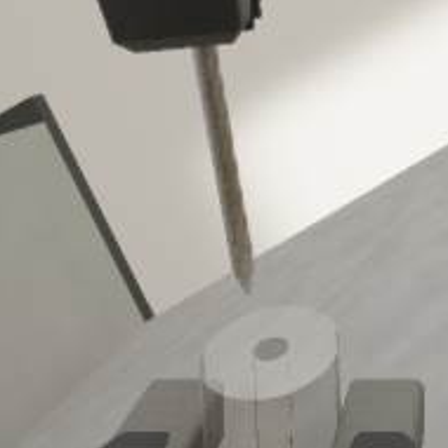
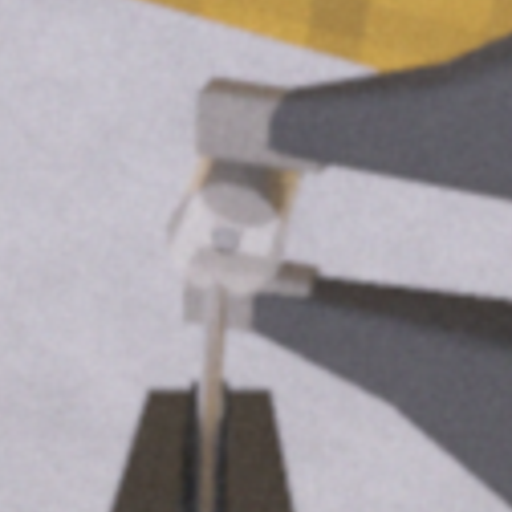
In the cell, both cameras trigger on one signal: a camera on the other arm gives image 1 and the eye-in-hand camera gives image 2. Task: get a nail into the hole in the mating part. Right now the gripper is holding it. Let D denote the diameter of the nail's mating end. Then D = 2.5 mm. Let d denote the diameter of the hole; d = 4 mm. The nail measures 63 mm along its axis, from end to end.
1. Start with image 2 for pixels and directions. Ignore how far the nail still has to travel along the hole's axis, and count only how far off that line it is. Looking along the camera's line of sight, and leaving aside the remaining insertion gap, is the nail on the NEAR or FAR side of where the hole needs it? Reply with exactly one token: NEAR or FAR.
FAR

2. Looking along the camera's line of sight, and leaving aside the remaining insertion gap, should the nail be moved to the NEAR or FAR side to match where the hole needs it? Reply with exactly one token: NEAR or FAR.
NEAR

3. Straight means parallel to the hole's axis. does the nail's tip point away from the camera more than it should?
no

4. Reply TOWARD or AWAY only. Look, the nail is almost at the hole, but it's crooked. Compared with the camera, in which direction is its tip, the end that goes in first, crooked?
TOWARD

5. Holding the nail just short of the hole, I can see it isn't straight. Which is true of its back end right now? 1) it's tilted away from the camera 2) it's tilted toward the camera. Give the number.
1

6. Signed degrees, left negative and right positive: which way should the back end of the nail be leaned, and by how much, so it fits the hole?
-7.8°

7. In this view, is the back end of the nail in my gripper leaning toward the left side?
No

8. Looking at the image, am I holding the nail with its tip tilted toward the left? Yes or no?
Yes
